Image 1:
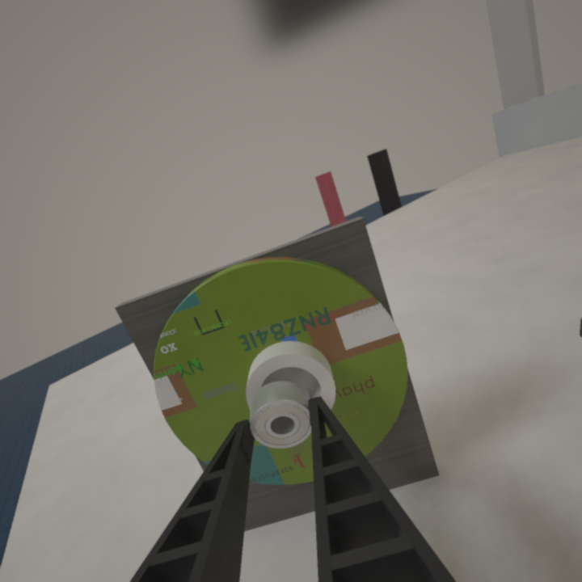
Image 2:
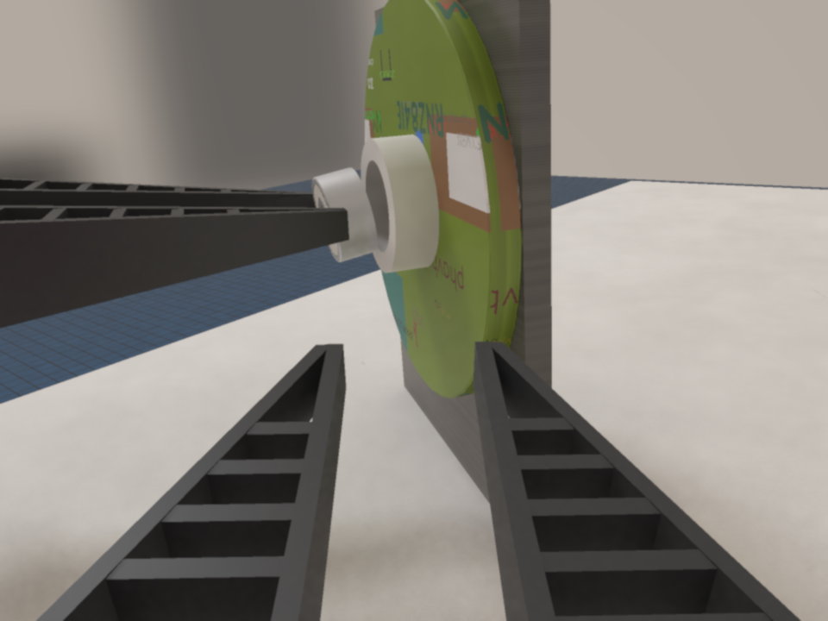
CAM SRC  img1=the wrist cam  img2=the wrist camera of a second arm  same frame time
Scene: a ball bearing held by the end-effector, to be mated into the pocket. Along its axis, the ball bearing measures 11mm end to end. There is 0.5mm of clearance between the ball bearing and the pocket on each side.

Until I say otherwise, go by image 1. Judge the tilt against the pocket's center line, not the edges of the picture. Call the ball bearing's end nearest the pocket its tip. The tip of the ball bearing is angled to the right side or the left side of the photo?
It is angled to the left side.
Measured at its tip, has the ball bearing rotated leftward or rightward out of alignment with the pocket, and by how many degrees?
Leftward, 5°
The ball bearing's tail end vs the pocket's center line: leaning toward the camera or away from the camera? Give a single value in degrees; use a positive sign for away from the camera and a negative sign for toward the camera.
8
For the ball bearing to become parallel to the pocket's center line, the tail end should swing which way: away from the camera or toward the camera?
Toward
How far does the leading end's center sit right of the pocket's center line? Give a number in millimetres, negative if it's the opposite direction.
-4.2
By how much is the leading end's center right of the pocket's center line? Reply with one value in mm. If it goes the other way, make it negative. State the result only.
-4.2
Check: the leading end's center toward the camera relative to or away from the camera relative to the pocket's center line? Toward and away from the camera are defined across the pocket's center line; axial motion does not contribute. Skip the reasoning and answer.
Away
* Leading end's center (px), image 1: [280, 405]
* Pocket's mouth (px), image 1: [290, 394]
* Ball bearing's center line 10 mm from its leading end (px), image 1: [282, 423]
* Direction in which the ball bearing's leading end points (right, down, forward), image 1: [-0.09, -0.42, 0.90]
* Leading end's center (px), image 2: [362, 210]
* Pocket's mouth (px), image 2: [376, 206]
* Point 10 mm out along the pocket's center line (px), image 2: [342, 211]
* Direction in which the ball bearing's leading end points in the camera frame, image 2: [0.92, -0.31, 0.23]
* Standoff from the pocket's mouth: 3.3 mm
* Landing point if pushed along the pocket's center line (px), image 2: [373, 208]
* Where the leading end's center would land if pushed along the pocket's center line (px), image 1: [280, 400]
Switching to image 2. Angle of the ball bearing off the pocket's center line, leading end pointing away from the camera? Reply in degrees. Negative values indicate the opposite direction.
0
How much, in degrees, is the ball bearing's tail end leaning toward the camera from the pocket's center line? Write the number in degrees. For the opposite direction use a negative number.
0
